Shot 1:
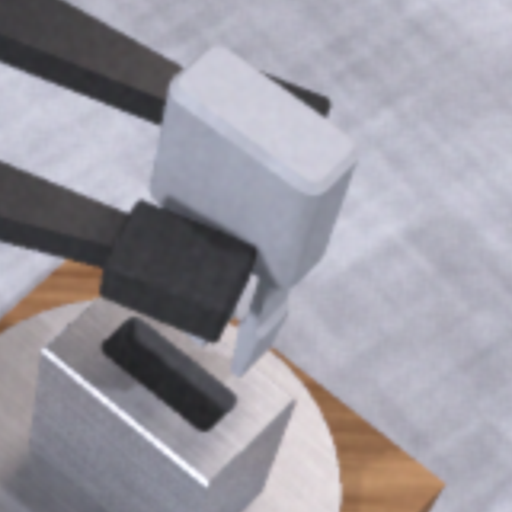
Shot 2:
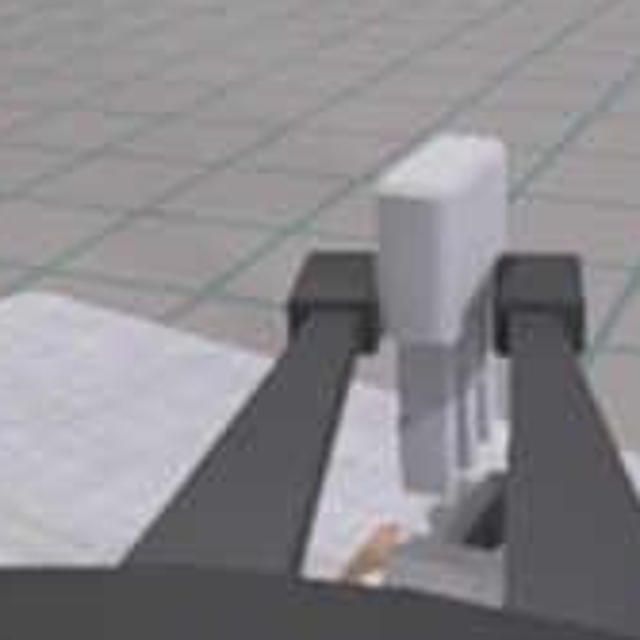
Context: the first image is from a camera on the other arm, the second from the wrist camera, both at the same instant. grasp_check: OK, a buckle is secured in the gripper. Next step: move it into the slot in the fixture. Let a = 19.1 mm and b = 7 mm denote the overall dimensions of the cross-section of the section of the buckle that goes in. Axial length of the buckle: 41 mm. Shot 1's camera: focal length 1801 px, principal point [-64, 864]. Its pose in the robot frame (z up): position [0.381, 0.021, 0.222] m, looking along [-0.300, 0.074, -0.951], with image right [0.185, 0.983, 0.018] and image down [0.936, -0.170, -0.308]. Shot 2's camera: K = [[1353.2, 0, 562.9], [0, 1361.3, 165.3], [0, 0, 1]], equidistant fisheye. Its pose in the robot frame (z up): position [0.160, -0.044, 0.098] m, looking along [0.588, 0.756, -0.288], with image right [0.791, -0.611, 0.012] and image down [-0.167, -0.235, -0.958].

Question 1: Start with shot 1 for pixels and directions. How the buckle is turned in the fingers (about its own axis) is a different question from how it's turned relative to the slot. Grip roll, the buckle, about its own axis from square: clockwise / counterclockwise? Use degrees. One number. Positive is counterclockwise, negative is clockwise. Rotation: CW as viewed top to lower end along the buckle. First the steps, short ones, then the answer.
Across its lower end, its midline runs from [159, 289] to [256, 362]
Square in the fingers, that would run from [150, 302] to [265, 349]
So it's rolled about 16° clockwise
=> -16

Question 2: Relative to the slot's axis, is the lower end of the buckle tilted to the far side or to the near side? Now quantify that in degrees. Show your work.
If it were straight, the buckle would be seen about 36° from end-on
It's seen about 36° from end-on
Its top leans 36 - 36 = 0°
=> 0°

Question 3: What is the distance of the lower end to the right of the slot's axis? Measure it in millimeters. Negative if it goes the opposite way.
+3.5

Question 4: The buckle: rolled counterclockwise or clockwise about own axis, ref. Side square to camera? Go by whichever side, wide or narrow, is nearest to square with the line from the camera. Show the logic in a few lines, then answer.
Across its lower end, its midline runs from [159, 289] to [256, 362]
Square to the camera, that would run from [147, 310] to [268, 341]
So it's rolled about 26° clockwise
=> Clockwise

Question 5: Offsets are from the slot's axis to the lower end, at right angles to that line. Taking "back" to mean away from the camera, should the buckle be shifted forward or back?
forward

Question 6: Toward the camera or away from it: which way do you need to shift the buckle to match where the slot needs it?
Toward
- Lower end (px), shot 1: [207, 325]
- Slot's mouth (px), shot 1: [168, 373]
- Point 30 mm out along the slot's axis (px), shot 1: [203, 236]
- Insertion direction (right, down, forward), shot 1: [-0.02, 0.31, 0.95]
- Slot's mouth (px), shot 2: [493, 508]
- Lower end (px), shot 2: [448, 463]
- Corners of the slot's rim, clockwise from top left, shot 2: [489, 467], [544, 476], [496, 552], [436, 541]
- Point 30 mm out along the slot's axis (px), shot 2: [490, 297]
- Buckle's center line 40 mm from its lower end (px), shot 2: [442, 171]
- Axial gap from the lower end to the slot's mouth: 5.3 mm
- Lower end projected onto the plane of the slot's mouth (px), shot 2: [449, 498]
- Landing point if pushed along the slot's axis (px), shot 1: [201, 348]
